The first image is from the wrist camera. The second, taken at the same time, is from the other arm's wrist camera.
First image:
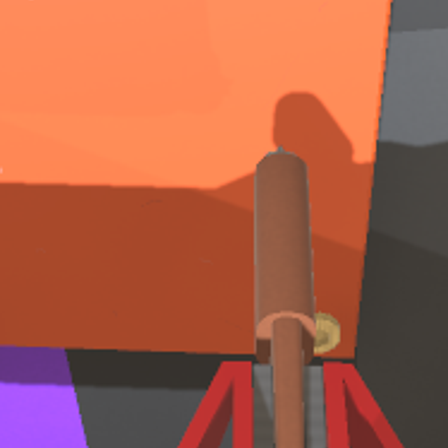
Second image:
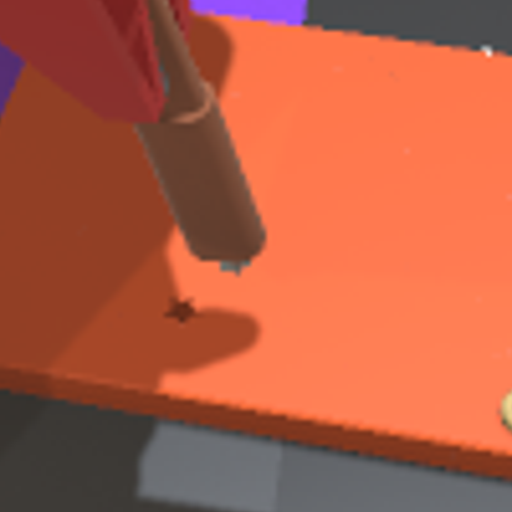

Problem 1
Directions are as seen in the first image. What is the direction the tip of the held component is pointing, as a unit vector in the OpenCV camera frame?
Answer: [0.02, -0.75, 0.66]

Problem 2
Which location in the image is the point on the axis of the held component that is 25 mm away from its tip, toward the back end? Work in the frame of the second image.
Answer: [181, 126]

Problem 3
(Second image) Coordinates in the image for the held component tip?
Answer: [236, 264]

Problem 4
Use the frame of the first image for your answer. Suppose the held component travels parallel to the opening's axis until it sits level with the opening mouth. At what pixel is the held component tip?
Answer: [279, 109]

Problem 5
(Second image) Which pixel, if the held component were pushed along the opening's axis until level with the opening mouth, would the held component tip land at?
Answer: [243, 317]

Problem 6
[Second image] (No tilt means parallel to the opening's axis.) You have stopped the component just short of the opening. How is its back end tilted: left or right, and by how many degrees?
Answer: Left, 9°

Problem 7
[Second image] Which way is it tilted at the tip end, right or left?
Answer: right

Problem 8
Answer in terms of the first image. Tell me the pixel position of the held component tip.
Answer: [279, 156]

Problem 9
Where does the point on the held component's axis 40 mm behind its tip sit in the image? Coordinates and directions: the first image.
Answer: [288, 424]

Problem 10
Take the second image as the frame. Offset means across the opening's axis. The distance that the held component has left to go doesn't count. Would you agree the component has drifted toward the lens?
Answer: Yes

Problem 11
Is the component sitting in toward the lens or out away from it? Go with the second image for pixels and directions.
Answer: in

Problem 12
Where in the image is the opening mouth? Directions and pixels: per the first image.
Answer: [280, 162]

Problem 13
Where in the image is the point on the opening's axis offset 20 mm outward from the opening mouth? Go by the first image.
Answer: [281, 253]

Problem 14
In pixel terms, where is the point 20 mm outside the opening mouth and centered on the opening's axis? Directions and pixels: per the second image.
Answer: [164, 210]

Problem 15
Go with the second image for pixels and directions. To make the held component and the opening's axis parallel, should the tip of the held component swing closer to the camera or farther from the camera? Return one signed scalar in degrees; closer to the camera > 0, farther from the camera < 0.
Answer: -2

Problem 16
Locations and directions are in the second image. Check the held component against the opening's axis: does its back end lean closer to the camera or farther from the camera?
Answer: Farther

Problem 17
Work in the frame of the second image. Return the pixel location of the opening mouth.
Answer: [182, 310]

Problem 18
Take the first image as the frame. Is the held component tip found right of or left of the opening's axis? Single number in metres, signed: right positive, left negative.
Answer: -0.0001
